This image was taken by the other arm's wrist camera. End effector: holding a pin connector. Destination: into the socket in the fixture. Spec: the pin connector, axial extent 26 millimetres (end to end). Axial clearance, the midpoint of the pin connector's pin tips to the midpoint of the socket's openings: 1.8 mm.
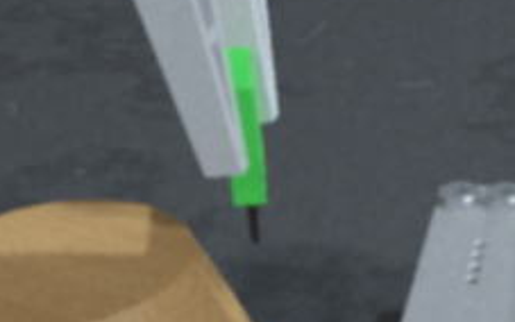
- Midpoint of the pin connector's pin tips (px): (254, 224)
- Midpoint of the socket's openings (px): (476, 262)
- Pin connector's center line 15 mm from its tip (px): (243, 134)
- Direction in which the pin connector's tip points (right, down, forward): [-0.01, 0.83, 0.56]
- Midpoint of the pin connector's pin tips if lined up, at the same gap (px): (475, 251)
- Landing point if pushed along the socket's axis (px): (256, 234)

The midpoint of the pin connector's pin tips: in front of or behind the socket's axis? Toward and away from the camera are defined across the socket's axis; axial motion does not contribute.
Behind

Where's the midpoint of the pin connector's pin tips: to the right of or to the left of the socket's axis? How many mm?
32.3 mm left

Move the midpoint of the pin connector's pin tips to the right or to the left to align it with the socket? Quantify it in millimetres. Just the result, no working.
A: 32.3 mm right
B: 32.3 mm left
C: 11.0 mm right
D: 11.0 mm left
A

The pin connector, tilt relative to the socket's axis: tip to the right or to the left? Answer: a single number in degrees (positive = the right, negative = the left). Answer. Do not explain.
-1

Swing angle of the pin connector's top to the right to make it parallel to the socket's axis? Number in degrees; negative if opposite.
-1

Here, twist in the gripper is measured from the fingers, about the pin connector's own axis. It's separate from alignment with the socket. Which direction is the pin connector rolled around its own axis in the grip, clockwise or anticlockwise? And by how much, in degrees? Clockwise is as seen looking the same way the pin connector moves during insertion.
15 degrees anticlockwise

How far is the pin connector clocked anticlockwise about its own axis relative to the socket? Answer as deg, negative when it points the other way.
15

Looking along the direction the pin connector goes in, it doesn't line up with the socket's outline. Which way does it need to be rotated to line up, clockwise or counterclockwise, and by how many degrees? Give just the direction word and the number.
clockwise 15
